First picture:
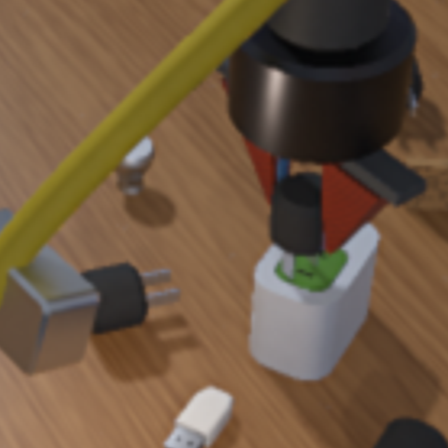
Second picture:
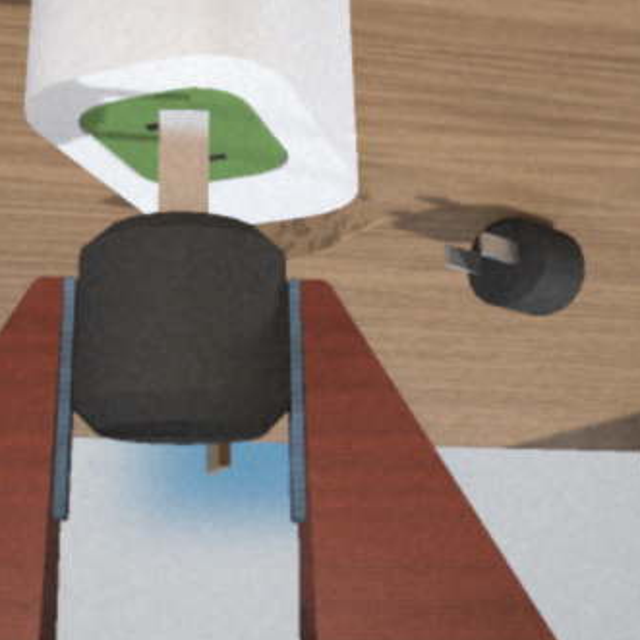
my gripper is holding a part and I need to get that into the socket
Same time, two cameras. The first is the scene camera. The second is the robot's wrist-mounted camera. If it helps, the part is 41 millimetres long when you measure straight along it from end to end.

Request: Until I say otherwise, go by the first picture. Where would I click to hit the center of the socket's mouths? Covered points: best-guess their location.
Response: (311, 263)
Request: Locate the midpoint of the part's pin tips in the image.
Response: (299, 268)
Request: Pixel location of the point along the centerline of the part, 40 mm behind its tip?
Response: (308, 190)
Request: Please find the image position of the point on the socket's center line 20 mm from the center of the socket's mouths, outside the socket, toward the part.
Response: (316, 225)
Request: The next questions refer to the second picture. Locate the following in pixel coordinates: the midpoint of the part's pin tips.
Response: (184, 131)
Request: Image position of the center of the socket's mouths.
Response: (187, 142)
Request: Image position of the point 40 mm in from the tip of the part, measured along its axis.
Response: (180, 428)
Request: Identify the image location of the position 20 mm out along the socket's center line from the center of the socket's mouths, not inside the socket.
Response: (186, 276)
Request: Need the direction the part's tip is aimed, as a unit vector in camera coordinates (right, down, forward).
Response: [0.00, -0.95, 0.31]
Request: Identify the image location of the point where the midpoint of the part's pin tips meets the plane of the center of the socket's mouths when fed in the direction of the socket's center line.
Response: (184, 120)
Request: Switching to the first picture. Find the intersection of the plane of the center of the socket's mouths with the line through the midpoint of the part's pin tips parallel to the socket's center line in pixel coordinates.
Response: (299, 271)
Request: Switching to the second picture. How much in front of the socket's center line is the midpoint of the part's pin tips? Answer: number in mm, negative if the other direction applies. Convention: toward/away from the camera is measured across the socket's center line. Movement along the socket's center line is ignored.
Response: 7
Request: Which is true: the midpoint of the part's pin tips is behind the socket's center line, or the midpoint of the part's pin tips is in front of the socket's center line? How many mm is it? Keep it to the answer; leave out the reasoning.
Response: in front, 7 mm
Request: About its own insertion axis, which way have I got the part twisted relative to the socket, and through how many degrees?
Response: Clockwise, through 24 degrees.
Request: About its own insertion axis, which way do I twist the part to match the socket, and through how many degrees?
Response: Counterclockwise, through 24 degrees.
